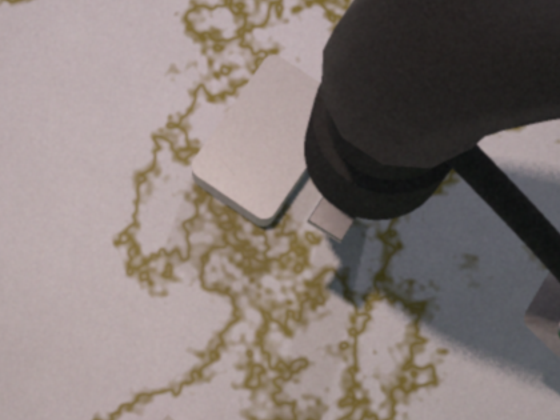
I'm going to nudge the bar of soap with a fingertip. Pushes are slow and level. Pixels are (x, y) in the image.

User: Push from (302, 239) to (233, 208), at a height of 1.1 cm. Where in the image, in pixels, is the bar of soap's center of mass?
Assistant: (268, 140)

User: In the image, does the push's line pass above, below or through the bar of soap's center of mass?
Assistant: Below it

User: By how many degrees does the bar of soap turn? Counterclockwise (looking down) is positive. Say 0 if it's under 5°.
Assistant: -29
